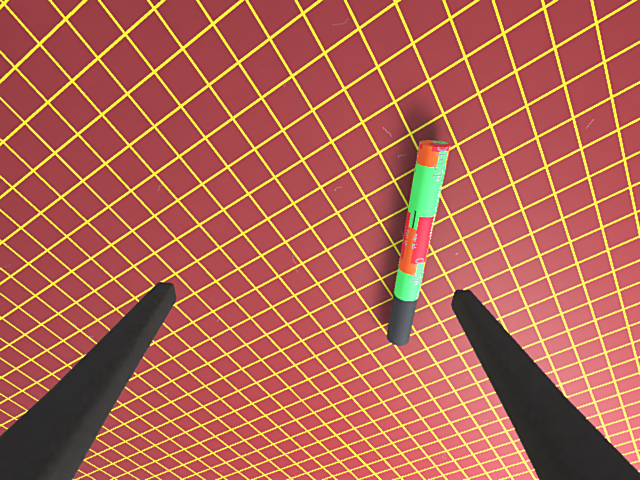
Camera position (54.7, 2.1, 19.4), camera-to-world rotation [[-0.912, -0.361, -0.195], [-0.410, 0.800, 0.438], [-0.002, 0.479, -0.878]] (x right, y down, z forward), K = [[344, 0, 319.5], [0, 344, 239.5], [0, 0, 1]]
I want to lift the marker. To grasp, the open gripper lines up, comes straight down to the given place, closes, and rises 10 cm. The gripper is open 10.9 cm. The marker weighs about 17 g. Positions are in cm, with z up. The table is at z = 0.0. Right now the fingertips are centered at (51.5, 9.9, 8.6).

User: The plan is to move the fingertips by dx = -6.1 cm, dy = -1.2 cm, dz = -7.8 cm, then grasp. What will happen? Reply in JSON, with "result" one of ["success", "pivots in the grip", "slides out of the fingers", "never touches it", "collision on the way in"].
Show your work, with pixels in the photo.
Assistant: Open fingertips: (326, 232) and (504, 237)
Their height above the table: 0.8 cm
Way in: clear.
The fingers overlap it by 0.8 cm from their tips.
Width at the pads: 1.5 cm
Once gripped, the pads press on it about 5° from head-on.
Weight: about 17 g
Center of mass: (413, 256), 1.5 cm horizontally from the middle of where it's gripped
The pads can hold that.
Answer: {"result": "success"}

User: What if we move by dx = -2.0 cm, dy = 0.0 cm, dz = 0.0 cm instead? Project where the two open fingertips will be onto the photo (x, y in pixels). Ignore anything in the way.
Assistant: (224, 307) and (493, 314)

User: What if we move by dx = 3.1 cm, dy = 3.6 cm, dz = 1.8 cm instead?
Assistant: (52, 365) and (343, 371)
